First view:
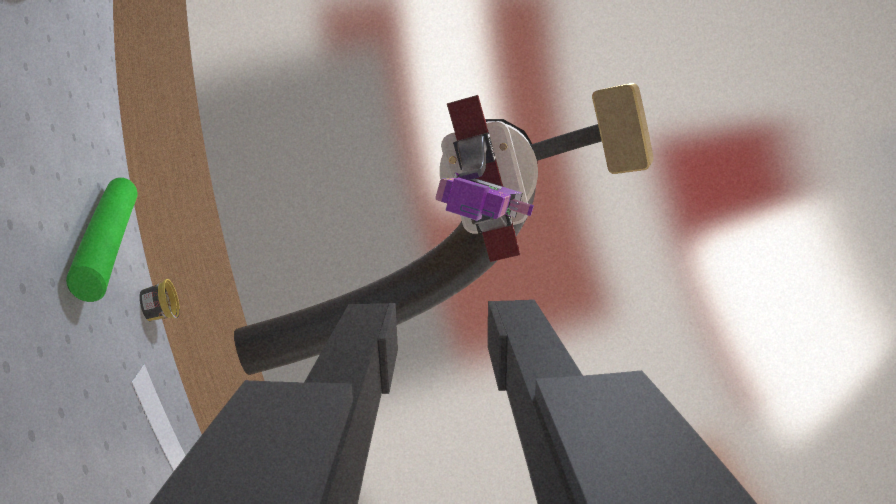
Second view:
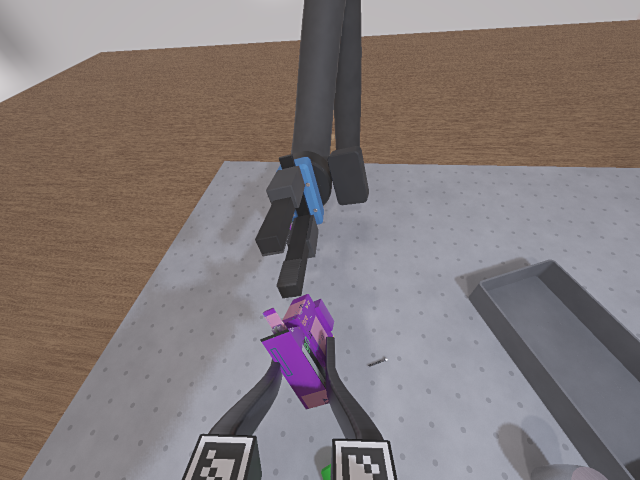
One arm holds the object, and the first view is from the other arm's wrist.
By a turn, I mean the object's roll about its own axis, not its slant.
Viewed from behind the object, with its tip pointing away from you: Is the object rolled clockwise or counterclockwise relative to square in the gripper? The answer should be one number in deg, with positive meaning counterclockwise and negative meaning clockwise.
30

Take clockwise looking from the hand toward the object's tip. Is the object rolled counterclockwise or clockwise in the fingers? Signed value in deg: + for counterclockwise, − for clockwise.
30
